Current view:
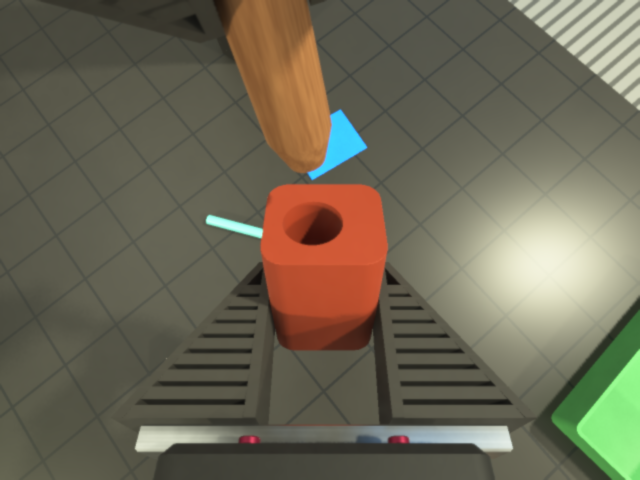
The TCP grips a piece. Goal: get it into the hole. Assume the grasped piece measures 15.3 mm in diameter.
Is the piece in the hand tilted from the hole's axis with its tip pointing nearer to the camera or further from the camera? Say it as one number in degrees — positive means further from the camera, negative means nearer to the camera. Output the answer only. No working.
+5
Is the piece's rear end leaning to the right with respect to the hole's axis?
No
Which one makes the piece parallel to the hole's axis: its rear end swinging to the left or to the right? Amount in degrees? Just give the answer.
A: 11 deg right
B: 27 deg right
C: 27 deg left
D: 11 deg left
A
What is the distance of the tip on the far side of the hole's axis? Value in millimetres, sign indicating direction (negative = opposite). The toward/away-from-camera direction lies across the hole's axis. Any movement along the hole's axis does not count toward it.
+3.2
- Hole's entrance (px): (312, 222)
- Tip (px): (307, 159)
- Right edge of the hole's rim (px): (343, 221)
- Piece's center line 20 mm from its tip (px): (285, 86)
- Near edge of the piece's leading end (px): (307, 172)
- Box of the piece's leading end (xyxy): [288, 146, 325, 172]
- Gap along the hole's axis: 18.8 mm
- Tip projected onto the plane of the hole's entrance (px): (309, 214)
